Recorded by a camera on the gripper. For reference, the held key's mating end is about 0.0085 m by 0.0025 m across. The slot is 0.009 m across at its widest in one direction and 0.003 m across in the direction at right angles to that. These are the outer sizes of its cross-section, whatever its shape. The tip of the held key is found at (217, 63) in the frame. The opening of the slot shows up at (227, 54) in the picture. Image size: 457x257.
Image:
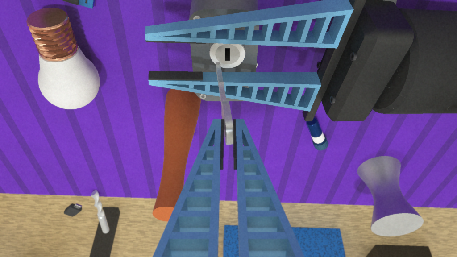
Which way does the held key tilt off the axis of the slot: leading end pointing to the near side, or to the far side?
near side

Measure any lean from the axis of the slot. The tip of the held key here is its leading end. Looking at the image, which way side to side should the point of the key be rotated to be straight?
Right

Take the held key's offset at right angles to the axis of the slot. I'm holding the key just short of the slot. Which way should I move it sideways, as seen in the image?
Right.

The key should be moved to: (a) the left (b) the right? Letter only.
b

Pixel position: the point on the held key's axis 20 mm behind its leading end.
(222, 91)

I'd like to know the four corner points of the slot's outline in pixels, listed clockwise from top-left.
(224, 48), (230, 48), (230, 60), (225, 60)

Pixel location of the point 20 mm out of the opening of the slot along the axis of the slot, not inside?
(227, 76)

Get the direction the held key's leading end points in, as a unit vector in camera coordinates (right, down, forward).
[-0.14, -0.85, 0.50]

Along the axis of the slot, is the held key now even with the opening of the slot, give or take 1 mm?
no

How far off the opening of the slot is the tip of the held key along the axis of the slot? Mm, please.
8 mm

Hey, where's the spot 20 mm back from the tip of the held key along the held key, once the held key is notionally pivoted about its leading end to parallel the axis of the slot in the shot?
(216, 87)

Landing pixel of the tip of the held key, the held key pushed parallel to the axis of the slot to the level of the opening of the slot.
(218, 54)
